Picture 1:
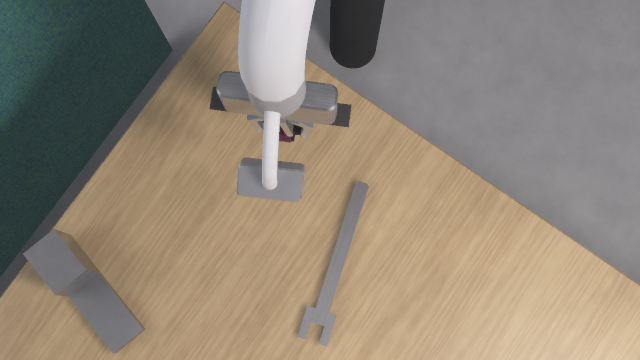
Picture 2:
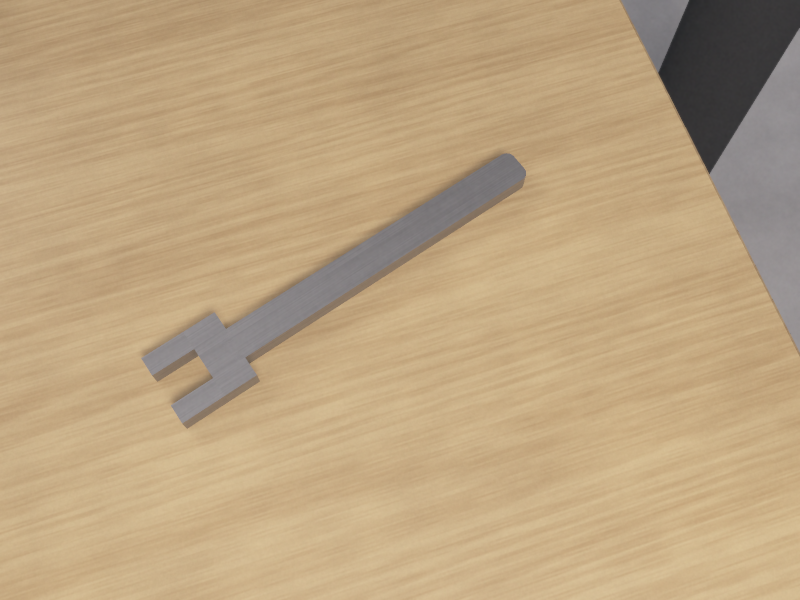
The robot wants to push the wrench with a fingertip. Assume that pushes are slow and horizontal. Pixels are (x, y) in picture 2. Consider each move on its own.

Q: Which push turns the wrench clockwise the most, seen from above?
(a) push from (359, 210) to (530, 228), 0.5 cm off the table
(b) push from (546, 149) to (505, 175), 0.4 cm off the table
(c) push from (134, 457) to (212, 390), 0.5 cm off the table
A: (a)
